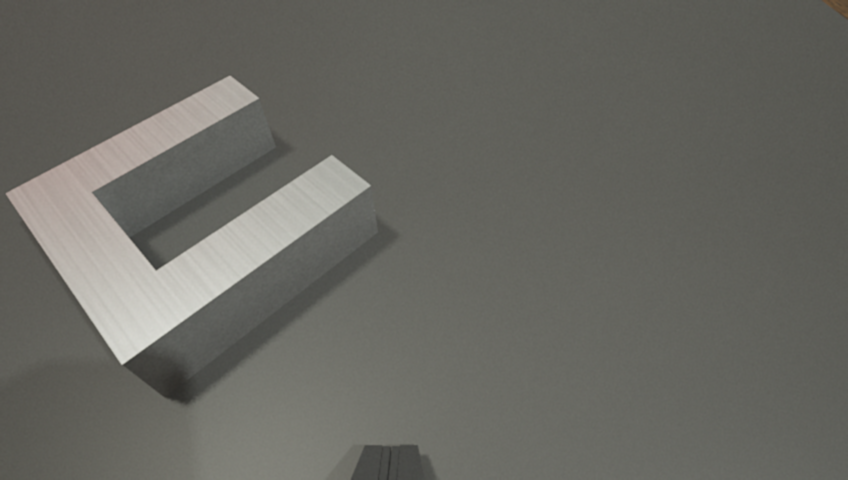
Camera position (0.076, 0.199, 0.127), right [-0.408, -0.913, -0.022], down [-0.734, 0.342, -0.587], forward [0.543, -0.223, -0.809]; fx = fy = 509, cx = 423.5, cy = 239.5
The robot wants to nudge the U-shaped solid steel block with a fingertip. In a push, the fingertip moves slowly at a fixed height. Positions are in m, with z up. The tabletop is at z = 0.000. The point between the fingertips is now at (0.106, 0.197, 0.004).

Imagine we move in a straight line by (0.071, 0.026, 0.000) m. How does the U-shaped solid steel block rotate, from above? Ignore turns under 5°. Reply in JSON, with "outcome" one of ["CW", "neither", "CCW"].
{"outcome": "neither"}
